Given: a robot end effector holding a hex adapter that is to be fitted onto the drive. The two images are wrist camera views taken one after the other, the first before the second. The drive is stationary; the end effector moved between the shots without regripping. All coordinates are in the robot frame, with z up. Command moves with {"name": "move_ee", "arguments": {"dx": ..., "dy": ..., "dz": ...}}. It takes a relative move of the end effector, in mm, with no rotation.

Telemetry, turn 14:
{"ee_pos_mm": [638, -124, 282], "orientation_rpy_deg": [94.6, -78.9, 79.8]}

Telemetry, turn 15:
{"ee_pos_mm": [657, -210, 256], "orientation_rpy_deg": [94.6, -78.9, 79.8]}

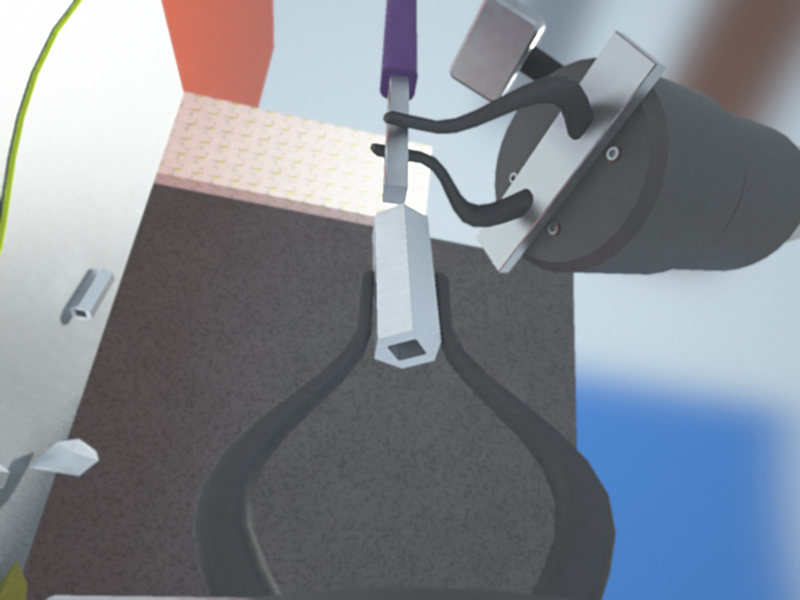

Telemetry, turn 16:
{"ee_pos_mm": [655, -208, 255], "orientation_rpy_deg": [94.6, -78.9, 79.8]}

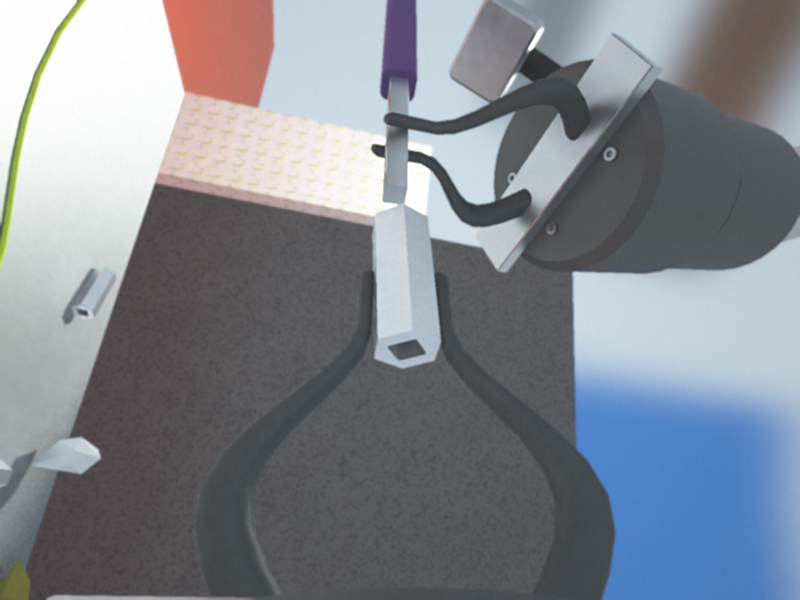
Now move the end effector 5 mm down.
{"name": "move_ee", "arguments": {"dx": 0, "dy": 0, "dz": -5}}
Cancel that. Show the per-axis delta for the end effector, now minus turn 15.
[-2, 2, -1]
